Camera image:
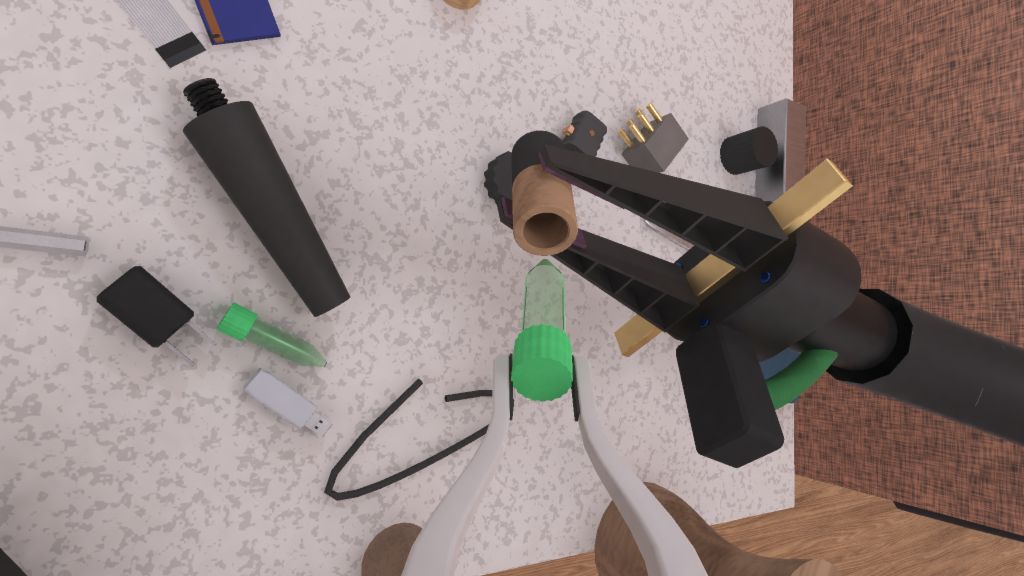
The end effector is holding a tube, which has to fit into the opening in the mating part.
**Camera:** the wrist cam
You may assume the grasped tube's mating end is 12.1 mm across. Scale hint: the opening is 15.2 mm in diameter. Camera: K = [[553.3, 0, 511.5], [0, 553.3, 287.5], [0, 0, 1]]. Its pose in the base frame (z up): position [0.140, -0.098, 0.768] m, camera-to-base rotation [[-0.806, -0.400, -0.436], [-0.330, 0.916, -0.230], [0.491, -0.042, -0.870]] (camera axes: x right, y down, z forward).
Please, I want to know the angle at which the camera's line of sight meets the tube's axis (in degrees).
32°

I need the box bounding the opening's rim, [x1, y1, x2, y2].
[522, 213, 568, 249]

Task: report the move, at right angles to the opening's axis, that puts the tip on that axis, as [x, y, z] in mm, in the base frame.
[1.8, -2.0, 2.6]

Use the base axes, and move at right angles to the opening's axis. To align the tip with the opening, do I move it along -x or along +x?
+x

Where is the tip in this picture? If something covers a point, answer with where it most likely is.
[545, 262]

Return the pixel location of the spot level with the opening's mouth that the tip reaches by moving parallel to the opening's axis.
[543, 240]

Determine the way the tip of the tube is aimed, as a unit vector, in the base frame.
[-0.18, -0.73, -0.66]

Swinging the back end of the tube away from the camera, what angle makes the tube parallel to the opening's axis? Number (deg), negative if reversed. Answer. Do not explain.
10

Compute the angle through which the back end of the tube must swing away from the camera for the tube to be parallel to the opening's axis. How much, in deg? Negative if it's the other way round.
10

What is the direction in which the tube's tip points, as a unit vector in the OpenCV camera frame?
[0.07, -0.57, 0.82]

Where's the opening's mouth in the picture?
[545, 232]

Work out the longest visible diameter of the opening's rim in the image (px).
45 px

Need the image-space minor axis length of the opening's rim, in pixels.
35 px

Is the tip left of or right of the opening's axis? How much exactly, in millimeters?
left, 1 mm

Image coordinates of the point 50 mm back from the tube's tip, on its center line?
[542, 369]

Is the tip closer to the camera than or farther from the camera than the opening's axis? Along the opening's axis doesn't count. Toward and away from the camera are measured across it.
farther

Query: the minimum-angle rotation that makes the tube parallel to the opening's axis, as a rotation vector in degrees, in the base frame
[-5, -5, 7]

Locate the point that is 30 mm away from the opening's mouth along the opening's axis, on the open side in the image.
[551, 296]

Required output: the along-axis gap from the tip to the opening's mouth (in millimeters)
11 mm

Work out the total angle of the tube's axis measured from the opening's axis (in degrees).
10°
